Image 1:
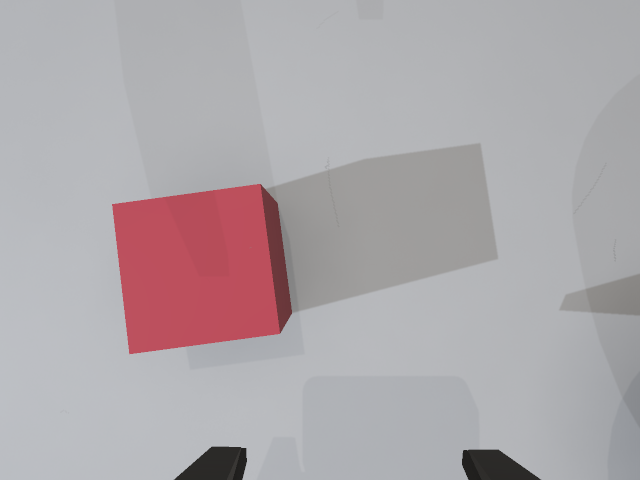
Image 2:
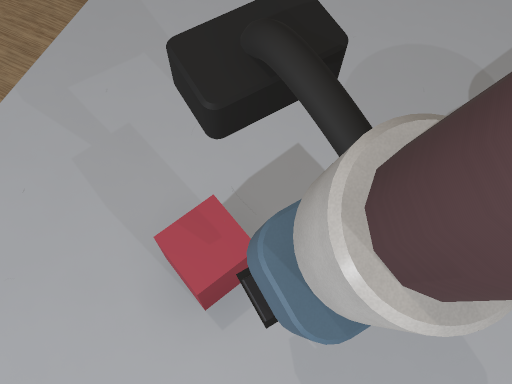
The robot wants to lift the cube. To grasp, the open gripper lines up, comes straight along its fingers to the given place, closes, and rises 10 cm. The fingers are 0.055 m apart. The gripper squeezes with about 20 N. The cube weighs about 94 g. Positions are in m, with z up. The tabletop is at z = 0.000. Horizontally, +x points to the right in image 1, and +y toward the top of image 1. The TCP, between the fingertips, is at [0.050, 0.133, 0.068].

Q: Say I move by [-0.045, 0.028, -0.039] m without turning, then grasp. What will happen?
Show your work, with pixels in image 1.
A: Open fingertips: [141, 319] and [296, 320]
Their height above the table: 0.029 m
Way in: clear.
The fingers overlap it by 0.020 m from their tips.
Width at the pads: 0.047 m
Once gripped, the pads press on it about 5° from head-on.
Weight: about 94 g
Center of mass: [215, 266]
The pads can hold that.
Answer: It's held firmly, and lifts cleanly.

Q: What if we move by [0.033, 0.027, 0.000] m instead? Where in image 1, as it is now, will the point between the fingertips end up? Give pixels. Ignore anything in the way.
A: [480, 351]

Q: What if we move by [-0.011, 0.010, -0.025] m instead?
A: [312, 385]
